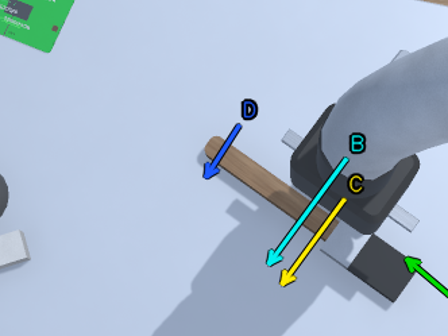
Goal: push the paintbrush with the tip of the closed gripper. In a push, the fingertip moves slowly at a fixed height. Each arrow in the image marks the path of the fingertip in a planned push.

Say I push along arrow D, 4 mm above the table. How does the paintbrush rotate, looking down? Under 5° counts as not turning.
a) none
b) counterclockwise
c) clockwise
b
